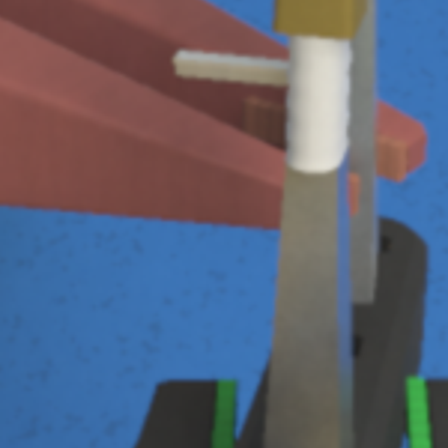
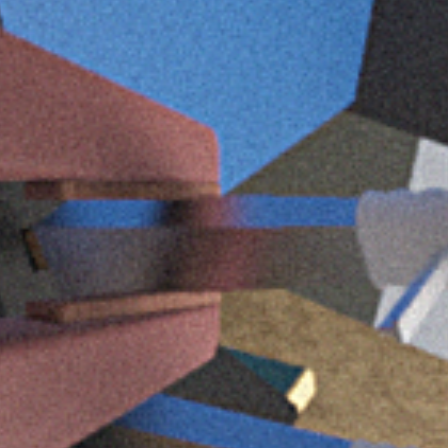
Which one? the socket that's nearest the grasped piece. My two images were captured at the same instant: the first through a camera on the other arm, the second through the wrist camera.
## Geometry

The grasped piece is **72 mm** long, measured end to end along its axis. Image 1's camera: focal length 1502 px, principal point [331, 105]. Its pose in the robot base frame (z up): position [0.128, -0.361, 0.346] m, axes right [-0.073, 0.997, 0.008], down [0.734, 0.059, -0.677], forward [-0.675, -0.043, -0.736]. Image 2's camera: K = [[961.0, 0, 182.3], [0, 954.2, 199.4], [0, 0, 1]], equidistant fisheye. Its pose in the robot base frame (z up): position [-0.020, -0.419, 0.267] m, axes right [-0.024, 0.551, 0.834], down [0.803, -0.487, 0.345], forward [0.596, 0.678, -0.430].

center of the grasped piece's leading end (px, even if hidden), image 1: [338, 324]
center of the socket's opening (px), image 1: [347, 344]
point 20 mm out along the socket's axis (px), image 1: [354, 171]
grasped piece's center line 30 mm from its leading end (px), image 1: [350, 50]
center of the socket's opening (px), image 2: [36, 246]
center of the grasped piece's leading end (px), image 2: [38, 245]
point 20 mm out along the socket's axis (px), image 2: [191, 254]
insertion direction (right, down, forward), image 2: [-0.77, 0.00, 0.64]
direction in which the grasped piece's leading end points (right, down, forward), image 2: [-0.76, 0.04, 0.65]
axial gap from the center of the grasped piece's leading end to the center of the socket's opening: 0.0018 m
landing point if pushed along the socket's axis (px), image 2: [26, 244]
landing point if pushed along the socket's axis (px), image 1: [337, 339]
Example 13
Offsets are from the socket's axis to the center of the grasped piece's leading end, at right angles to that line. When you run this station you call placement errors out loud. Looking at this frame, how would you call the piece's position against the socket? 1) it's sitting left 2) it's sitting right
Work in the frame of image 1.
1
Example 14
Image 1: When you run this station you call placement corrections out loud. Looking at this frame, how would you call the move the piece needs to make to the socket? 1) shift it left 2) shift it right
2
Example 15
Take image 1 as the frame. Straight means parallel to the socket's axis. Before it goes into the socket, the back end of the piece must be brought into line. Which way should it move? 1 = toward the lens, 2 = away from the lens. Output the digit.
1
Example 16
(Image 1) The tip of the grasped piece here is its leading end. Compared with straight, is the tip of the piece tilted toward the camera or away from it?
The tip is tilted 2° toward the camera.
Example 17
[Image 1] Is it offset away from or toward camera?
Away
